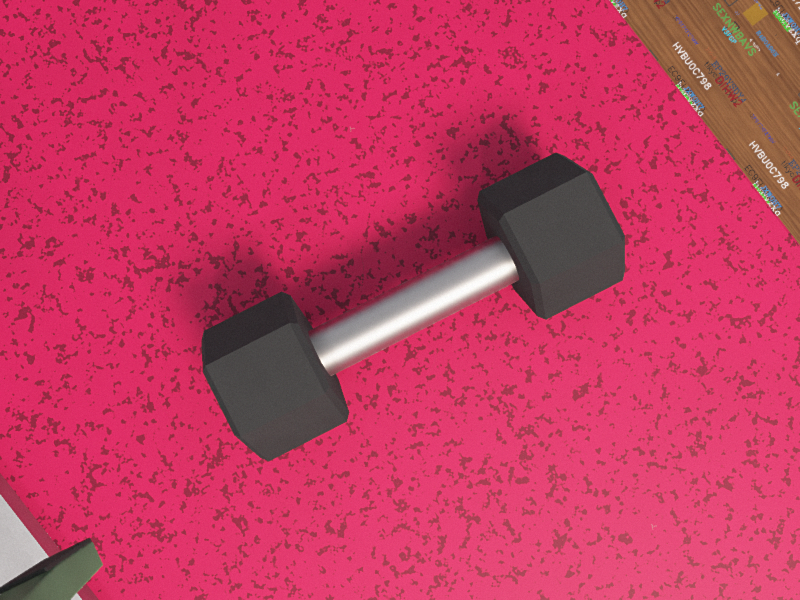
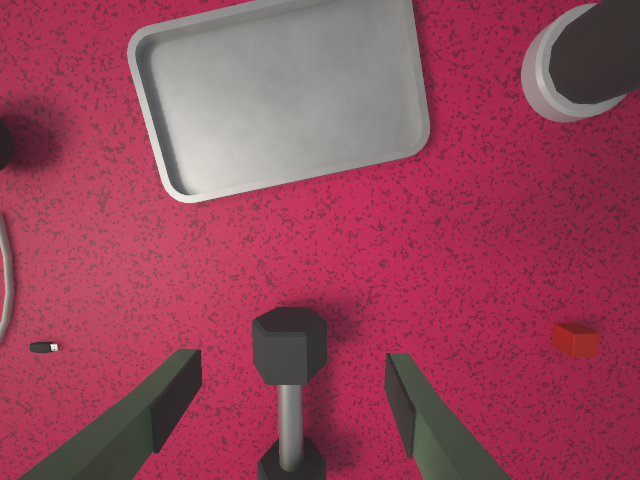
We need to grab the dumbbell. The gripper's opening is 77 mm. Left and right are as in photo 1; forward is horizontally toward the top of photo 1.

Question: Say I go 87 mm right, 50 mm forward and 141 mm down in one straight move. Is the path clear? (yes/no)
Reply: no
